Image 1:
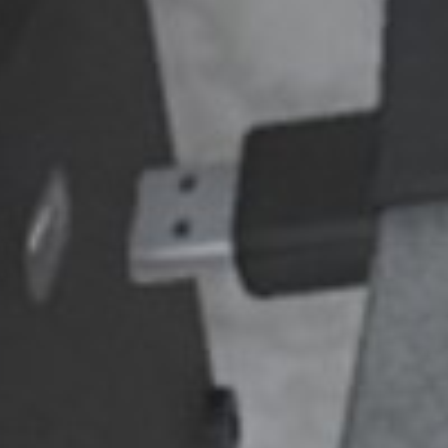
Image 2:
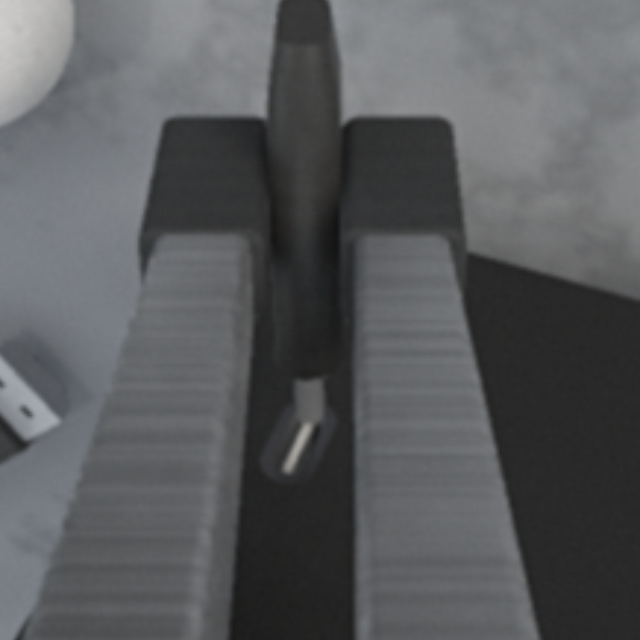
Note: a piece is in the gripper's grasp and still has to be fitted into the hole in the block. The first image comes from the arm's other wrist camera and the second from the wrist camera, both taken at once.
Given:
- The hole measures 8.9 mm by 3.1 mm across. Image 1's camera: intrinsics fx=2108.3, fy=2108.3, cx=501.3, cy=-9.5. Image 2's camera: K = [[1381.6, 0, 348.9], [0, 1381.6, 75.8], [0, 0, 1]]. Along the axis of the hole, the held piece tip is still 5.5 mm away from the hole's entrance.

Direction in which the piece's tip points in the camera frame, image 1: [-0.98, 0.14, 0.13]
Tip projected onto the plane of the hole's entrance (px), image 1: (51, 231)

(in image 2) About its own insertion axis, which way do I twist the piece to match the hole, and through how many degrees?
Clockwise, through 18 degrees.

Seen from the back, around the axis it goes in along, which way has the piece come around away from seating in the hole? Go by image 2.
Counterclockwise
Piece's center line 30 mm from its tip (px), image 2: (305, 123)
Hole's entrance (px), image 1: (47, 233)
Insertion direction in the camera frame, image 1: [-1.00, 0.07, 0.06]
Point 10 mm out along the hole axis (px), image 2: (308, 361)

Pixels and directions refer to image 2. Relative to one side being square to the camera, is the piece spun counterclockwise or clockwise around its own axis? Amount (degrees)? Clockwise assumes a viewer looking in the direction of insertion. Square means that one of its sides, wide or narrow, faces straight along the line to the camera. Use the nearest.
Clockwise, 2°
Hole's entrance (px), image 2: (298, 440)
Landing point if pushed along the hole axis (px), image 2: (305, 435)
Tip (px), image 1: (138, 226)

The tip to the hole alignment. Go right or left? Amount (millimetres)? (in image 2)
Left, 0.6 mm

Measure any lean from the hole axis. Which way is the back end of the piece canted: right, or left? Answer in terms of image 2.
It's canted left.

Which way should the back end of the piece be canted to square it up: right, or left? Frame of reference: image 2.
It should be canted right.
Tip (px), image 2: (310, 393)

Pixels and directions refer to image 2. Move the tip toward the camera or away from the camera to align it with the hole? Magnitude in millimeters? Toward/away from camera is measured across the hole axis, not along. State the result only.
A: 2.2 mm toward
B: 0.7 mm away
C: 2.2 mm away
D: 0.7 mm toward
D

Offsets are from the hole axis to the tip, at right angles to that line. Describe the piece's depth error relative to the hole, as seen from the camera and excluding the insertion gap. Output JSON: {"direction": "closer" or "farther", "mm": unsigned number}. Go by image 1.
{"direction": "farther", "mm": 0.9}

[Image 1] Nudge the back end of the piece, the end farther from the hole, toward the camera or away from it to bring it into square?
Away from it
